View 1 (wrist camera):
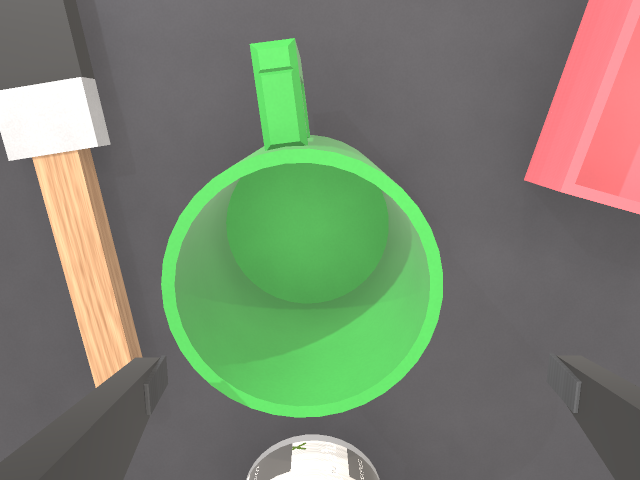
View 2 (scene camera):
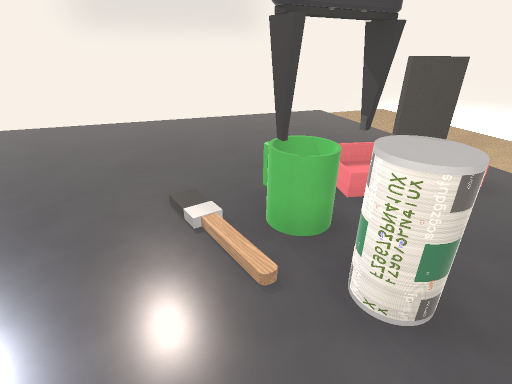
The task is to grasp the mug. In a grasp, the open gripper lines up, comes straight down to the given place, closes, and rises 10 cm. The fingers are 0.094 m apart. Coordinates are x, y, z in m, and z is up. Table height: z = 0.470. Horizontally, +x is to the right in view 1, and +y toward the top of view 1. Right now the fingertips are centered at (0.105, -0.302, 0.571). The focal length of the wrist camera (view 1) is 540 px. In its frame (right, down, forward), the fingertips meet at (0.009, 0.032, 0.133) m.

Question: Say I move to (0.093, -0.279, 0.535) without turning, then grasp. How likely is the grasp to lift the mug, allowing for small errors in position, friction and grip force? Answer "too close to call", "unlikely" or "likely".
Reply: likely

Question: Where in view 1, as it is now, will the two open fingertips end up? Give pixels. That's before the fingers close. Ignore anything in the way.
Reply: (152, 245) and (463, 244)

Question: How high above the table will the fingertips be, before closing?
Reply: 0.065 m

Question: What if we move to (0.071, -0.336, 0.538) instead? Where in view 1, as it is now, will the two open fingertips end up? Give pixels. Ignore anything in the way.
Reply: (94, 420) and (387, 418)

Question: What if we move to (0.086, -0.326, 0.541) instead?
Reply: (135, 394) and (438, 393)

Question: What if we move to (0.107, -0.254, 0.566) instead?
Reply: (165, 172) and (563, 171)

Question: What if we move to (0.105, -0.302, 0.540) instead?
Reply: (195, 321) and (504, 320)

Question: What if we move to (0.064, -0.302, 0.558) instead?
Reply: (27, 347) and (375, 345)

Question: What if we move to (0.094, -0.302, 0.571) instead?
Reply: (120, 369) and (500, 367)

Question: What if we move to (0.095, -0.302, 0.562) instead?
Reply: (137, 353) and (494, 352)
